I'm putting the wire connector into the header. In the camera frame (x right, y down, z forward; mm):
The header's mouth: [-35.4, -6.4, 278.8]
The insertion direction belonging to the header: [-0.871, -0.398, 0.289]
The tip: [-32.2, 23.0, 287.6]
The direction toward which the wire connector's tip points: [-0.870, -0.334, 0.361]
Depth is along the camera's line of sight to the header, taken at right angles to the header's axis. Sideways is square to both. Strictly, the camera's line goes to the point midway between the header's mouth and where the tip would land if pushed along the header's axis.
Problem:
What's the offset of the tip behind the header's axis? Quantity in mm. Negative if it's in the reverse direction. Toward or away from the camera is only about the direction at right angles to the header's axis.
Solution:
14.8

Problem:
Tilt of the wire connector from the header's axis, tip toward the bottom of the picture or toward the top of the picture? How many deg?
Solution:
2.9° down

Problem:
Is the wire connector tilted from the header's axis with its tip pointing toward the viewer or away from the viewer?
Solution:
Away

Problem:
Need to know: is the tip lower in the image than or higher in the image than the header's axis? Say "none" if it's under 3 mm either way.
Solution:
Lower
